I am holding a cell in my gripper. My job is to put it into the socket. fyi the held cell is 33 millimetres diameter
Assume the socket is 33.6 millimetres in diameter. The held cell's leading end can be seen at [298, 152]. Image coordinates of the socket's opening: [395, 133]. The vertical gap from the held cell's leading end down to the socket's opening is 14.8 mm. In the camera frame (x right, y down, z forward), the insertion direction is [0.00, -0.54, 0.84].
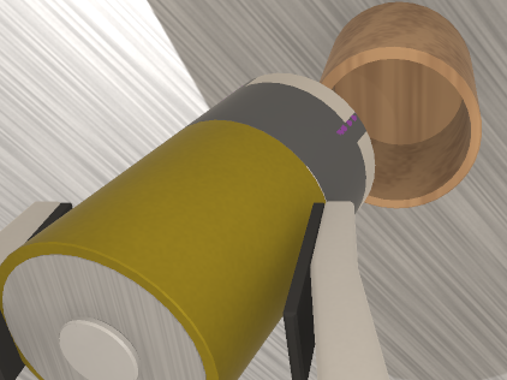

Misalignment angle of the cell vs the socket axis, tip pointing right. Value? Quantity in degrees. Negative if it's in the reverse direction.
15
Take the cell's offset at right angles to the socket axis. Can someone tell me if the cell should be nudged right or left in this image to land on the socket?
It should be nudged right.
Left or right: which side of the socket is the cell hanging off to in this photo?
left
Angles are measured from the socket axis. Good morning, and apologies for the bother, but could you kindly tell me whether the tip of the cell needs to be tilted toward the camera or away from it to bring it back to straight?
Away
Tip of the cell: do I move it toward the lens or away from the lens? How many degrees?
Away from the lens, 5°
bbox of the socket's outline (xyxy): [319, 59, 470, 199]
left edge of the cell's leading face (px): [223, 123]
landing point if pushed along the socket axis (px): [308, 123]
